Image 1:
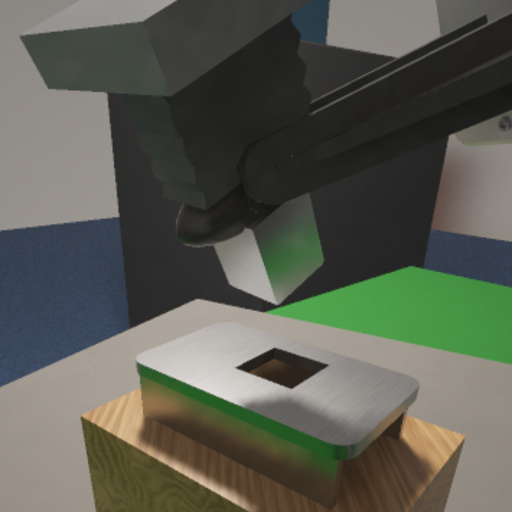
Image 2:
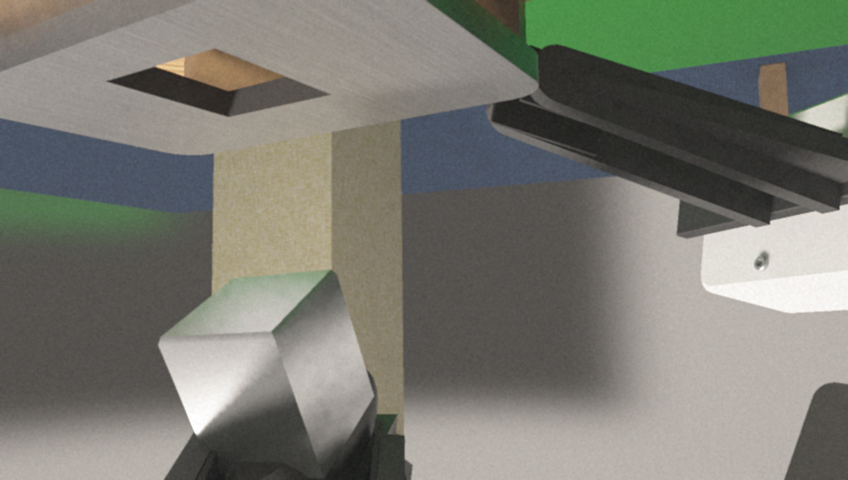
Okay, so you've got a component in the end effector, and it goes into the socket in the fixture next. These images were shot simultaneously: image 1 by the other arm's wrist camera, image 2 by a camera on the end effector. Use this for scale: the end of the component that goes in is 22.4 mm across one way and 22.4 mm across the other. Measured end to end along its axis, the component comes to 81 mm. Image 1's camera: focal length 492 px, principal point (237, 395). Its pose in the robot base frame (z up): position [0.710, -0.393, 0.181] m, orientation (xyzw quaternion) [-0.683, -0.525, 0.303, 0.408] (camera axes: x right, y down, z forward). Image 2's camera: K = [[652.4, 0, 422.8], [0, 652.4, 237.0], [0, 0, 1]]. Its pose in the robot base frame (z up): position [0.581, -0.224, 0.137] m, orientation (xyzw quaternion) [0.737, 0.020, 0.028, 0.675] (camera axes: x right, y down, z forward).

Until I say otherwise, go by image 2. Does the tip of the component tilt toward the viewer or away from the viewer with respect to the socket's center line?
Toward

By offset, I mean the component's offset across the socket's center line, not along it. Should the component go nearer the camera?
Yes

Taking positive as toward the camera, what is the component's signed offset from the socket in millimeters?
-4.7 mm

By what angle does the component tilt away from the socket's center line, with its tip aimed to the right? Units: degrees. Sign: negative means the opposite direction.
-18.7

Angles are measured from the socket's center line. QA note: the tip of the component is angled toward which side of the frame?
Left

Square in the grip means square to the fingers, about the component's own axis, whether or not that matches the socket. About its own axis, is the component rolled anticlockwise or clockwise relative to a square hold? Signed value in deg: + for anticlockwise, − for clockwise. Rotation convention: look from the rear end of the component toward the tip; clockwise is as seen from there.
+18.6

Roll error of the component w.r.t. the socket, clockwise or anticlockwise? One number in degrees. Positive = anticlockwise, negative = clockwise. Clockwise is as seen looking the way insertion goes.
-10.2

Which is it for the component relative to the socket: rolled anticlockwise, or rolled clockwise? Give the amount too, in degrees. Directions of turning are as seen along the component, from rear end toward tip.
10.2° clockwise
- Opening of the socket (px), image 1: (282, 366)
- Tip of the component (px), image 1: (276, 275)
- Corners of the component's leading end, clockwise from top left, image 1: (232, 286), (275, 248), (322, 264), (277, 305)
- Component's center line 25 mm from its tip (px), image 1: (255, 207)
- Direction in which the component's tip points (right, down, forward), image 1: [0.31, 0.61, 0.73]
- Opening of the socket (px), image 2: (222, 88)
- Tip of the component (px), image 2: (249, 301)
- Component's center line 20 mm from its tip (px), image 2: (285, 399)
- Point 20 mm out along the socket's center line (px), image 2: (221, 207)
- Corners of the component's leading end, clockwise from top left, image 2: (160, 337), (233, 278), (330, 269), (271, 331)
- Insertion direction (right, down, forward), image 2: [-0.01, -1.00, 0.09]
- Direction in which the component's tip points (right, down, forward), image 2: [-0.23, -0.91, -0.34]
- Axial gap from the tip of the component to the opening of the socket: 35.4 mm
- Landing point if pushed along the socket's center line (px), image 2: (251, 98)
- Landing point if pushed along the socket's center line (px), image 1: (271, 372)
